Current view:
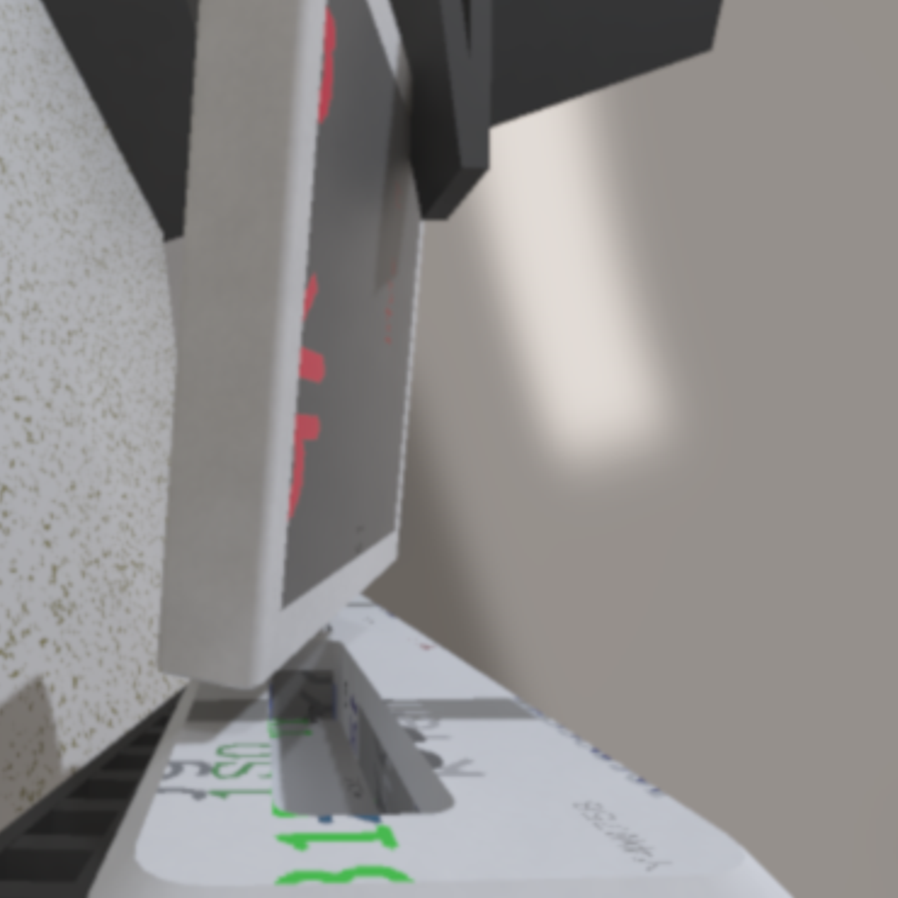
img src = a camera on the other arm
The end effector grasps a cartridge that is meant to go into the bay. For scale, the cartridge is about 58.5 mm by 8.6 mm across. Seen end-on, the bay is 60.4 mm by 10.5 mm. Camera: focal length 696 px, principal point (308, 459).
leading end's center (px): (315, 597)
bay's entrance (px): (321, 688)
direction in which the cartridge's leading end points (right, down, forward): [-0.08, 1.00, 0.05]
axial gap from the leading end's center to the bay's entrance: 7.8 mm

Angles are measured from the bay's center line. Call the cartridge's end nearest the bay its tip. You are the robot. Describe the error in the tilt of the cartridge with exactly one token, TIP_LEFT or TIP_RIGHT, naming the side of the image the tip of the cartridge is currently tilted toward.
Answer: TIP_LEFT

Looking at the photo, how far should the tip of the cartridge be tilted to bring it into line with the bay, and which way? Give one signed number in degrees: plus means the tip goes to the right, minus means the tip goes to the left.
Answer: 4°

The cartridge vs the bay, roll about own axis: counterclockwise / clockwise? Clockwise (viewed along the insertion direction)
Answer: clockwise

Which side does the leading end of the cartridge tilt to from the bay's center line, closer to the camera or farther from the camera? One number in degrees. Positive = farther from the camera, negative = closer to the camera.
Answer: 9

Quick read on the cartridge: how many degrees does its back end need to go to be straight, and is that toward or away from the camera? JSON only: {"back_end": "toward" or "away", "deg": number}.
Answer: {"back_end": "away", "deg": 9}

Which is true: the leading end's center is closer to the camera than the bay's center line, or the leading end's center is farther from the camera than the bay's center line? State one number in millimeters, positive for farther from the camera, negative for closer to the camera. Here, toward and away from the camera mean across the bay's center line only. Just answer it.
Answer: 10.5

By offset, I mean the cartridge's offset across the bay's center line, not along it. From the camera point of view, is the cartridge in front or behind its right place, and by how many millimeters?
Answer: Behind, 10.5 mm

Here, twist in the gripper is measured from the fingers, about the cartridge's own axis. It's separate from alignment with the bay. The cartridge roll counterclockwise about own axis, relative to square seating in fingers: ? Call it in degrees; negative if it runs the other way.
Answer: -32
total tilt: 9°
